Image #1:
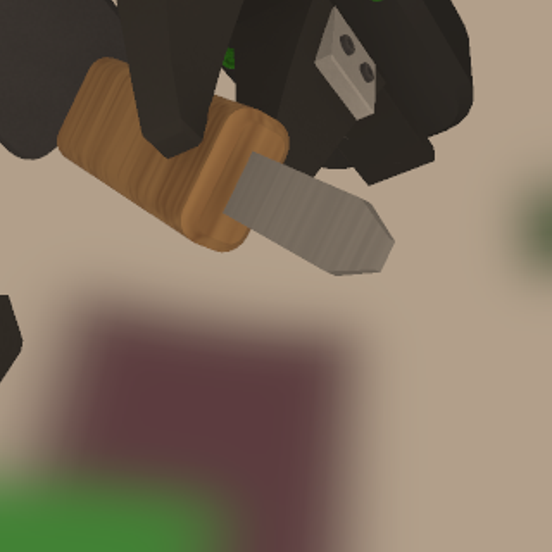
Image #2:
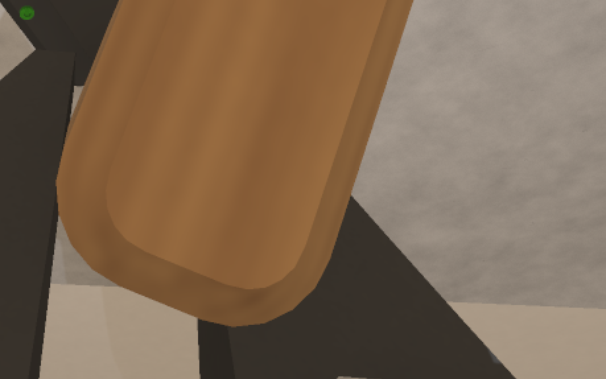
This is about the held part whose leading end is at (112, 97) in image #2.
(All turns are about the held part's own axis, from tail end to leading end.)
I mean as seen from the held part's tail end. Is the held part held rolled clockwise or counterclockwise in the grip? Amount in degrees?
clockwise, 17.1°
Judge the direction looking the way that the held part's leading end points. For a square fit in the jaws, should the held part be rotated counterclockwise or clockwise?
counterclockwise
